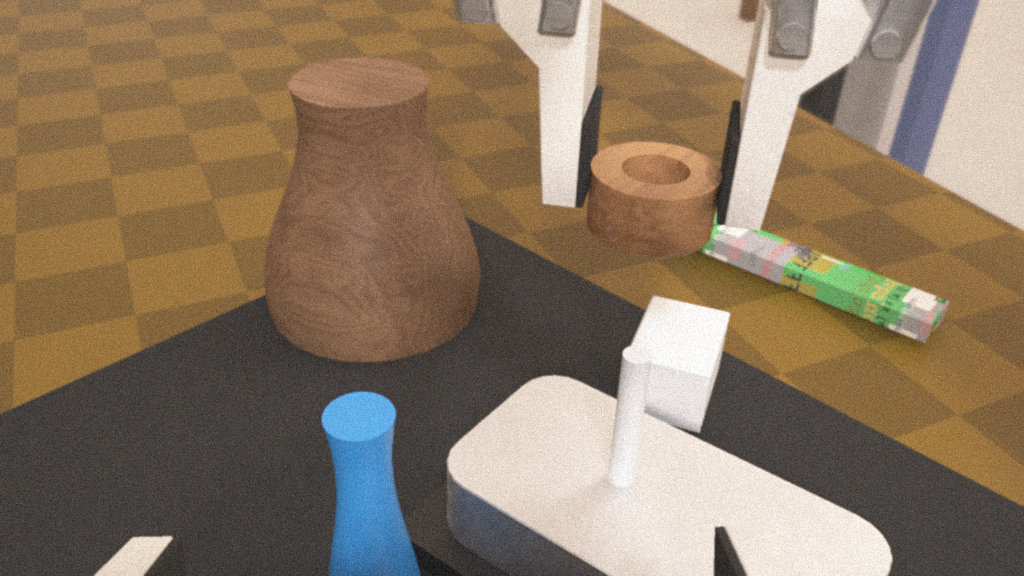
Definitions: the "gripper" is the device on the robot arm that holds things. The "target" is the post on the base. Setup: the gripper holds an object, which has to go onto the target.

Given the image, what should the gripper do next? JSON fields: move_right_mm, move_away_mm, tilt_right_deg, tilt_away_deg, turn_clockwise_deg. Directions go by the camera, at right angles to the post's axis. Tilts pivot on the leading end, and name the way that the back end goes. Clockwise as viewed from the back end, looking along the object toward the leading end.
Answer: {"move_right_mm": 1.3, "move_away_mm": -1.3, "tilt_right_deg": 0, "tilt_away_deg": 0, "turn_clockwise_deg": 0}
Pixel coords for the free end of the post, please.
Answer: (637, 354)
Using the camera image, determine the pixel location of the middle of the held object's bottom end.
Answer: (648, 225)
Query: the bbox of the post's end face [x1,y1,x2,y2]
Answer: [623, 345, 652, 363]
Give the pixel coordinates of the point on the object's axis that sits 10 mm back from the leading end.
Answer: (654, 183)
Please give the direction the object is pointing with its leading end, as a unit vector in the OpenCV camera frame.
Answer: [-0.03, 0.83, 0.56]
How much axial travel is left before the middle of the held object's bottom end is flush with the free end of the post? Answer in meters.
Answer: 0.0333 m
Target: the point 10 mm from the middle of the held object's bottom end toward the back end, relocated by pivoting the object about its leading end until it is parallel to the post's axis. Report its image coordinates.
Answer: (654, 183)
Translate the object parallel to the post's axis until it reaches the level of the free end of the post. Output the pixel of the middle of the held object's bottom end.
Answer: (632, 350)
